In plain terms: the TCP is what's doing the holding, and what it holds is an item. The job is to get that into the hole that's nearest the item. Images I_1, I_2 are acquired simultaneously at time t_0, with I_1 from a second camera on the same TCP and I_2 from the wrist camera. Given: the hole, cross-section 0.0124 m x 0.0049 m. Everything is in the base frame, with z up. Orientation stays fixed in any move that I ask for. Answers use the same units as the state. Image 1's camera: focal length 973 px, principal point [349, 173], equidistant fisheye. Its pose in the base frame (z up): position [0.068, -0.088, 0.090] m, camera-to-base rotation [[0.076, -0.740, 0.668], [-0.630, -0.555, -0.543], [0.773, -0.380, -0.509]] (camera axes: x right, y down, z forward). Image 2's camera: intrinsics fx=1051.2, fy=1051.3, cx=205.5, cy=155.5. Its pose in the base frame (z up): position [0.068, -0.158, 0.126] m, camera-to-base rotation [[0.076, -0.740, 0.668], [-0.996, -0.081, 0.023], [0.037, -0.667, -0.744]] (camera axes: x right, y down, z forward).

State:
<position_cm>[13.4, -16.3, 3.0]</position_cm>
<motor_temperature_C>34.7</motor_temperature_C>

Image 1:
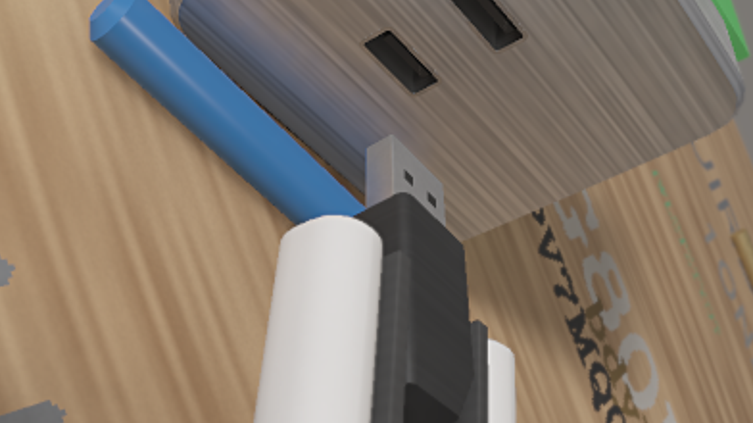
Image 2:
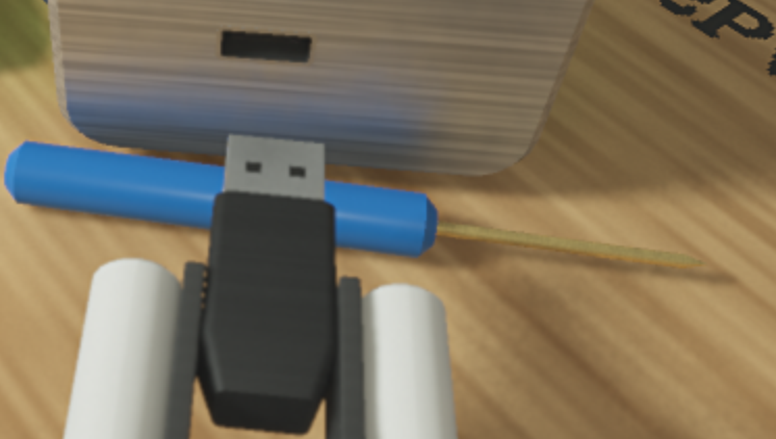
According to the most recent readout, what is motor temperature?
34.7 C

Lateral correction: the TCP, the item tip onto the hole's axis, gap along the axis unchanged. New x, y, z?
[13.4, -16.1, 3.0]

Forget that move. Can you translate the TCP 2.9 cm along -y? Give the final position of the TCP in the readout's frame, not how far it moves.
[13.4, -19.2, 3.0]
